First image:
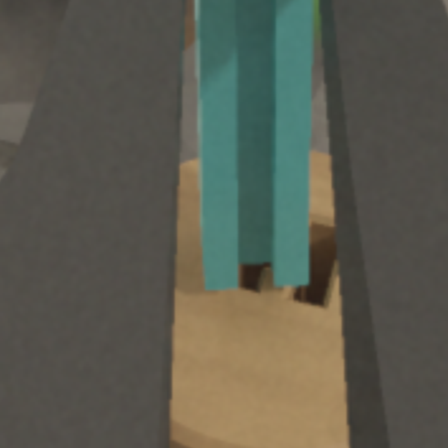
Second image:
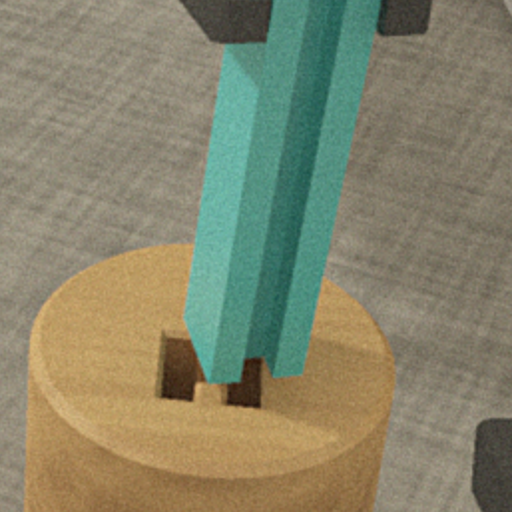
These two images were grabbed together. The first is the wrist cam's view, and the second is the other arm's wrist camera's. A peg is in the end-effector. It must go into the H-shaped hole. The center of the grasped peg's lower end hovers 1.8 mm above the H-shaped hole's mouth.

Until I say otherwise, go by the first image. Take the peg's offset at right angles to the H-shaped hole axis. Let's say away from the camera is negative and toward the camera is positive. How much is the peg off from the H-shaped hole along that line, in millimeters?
+2 mm

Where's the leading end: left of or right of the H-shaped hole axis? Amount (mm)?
Left, 4 mm

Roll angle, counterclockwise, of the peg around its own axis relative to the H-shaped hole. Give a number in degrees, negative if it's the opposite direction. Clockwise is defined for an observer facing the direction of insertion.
19

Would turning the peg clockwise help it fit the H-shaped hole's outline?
Yes.

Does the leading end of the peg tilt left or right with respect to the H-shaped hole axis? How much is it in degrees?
Right, 2°

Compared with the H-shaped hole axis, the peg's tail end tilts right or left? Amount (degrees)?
Left, 2°

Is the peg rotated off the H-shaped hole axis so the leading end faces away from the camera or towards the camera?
Towards

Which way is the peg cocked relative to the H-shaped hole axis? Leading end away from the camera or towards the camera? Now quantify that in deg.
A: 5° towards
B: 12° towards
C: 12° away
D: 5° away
A
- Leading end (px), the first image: [252, 250]
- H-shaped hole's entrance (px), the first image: [284, 251]
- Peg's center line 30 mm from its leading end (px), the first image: [251, 28]
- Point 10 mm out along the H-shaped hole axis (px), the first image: [287, 187]
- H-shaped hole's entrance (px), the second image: [213, 368]
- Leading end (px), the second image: [242, 346]
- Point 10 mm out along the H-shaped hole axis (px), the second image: [220, 300]
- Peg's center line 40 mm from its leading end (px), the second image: [292, 67]
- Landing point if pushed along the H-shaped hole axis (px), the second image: [240, 358]
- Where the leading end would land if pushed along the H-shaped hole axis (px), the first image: [252, 261]

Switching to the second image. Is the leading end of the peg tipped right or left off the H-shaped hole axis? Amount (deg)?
Left, 3°

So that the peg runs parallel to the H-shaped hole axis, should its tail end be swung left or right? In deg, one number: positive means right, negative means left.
-3
